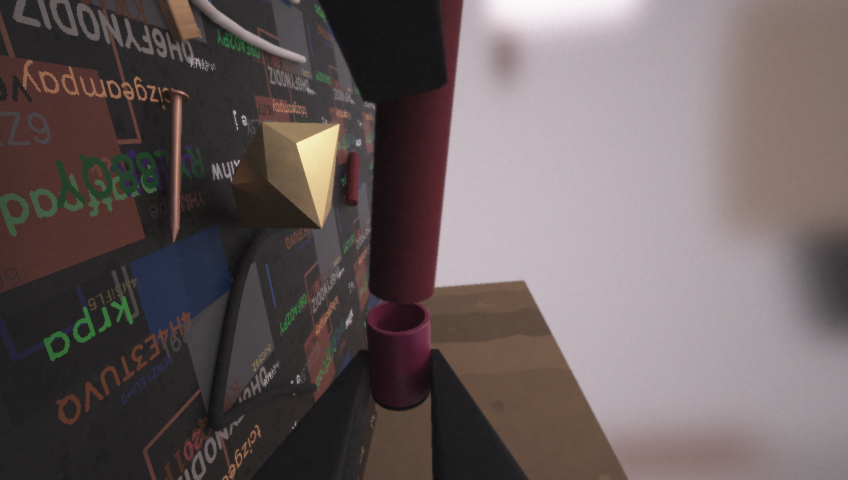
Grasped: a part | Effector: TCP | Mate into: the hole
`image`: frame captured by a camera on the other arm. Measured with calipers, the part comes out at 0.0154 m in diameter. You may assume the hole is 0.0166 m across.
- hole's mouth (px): [398, 315]
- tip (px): [401, 287]
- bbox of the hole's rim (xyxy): [370, 301, 425, 331]
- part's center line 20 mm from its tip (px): [407, 204]
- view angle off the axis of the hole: 57°
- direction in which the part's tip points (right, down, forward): [-0.08, 0.94, 0.34]
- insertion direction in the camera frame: [0.01, 0.93, 0.38]
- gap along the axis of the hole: 22.4 mm

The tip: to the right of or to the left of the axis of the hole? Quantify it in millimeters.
1.2 mm right

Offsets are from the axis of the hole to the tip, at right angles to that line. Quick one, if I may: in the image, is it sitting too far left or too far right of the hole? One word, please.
right

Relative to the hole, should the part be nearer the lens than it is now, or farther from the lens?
Farther

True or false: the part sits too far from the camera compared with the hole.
False

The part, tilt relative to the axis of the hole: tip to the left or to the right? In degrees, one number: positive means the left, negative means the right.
5

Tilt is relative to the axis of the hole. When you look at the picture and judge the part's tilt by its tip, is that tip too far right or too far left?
The tip is too far left.

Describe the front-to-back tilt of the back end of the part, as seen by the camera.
Leaning away from the camera
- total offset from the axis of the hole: 22.6 mm
